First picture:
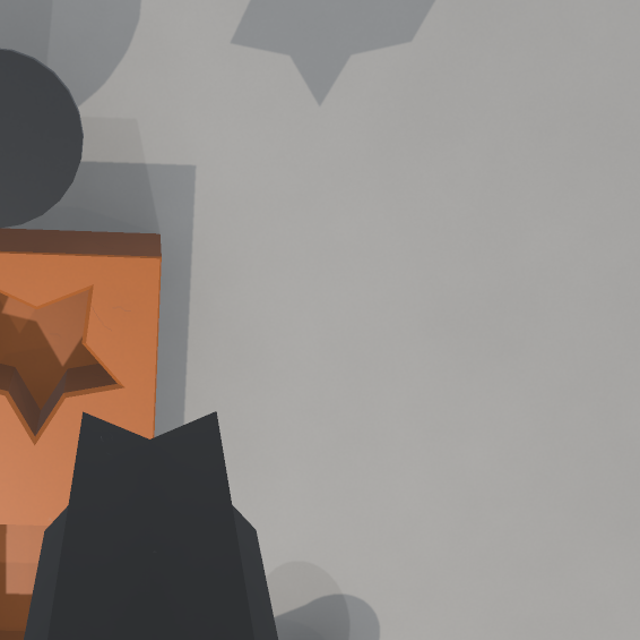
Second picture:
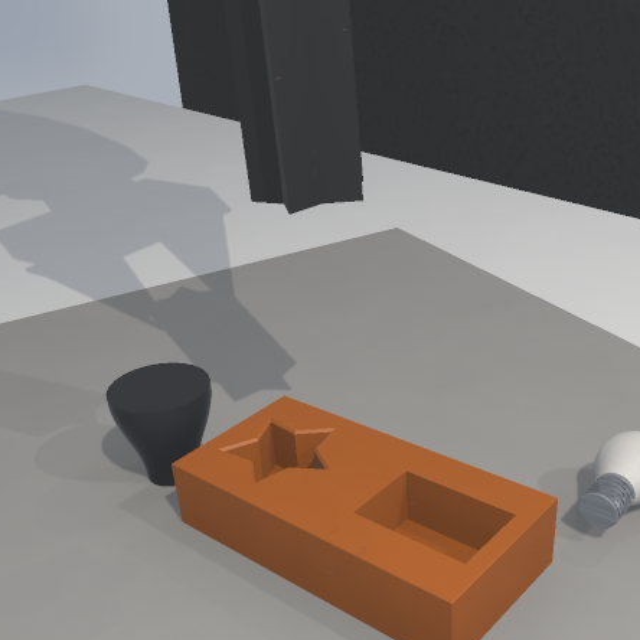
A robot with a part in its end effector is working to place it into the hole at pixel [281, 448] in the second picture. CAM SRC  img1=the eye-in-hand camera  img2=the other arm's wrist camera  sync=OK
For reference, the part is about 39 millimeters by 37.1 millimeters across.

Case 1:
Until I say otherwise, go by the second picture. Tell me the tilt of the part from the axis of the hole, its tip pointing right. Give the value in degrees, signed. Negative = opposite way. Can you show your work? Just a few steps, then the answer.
Tip at (312, 195)
50 mm back along its center line: (295, 30)
If it were straight, that would be at (300, 30)
The difference has a component of 5.2 px left
At about 3.34 px/mm, that's 5.2 / 3.34 = 1.6 mm
Its tail end leans asin(1.6 / 50) = 2° that way, so its tip points right
So: 2
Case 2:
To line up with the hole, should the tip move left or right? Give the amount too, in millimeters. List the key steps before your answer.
Tip at (312, 195), hole at (281, 448)
Gap along the axis ≈ 84.4 mm
Pushed straight in, it lands at (329, 415)
Its miss has a component of 50.7 px right
Scale that way ≈ 2.71 px/mm
Offset = 50.7 / 2.71 = 18.7 mm
So: left, 18.7 mm
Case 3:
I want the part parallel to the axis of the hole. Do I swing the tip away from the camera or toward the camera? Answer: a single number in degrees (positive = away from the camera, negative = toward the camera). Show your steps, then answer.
If it were straight, the part would be seen about 74° from end-on
It's seen about 75° from end-on
Its tail end leans 75 - 74 = 1° away from the camera, so its tip points toward the camera
So: 1
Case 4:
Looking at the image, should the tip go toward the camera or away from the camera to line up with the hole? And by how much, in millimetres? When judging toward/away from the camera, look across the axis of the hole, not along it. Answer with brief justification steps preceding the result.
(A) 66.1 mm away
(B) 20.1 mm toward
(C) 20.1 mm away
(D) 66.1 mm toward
The second picture: tip at (312, 195), hole at (281, 448)
The first picture: tip at (150, 498), hole at (35, 356)
Let g be the gap along the axis, d the offset away from the second picture's camera, and s the offset to the right in the second picture
s ≈ 18.7 mm
In the second picture it looks 81.5 mm out along the axis: 0.84 g + 0.54 d - 0.02 s = 81.5
In the first picture it looks 19.9 mm out along the axis: 0.31 g - 0.8 d + 0.52 s = 19.9
Solving: g = 84.6 mm, d = 20.1 mm
So: B
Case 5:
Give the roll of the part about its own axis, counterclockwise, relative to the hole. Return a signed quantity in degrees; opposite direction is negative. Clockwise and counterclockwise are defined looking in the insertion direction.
2
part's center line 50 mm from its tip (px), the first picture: (150, 623)
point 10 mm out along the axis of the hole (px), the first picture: (32, 369)
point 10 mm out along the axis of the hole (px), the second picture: (278, 424)
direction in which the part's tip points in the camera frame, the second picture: [0.12, 0.87, 0.48]
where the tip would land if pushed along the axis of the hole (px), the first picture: (148, 358)
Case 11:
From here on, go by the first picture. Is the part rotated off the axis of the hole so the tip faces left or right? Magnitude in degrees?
0°
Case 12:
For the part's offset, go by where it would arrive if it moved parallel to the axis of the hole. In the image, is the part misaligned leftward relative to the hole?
No
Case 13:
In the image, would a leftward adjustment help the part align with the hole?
Yes
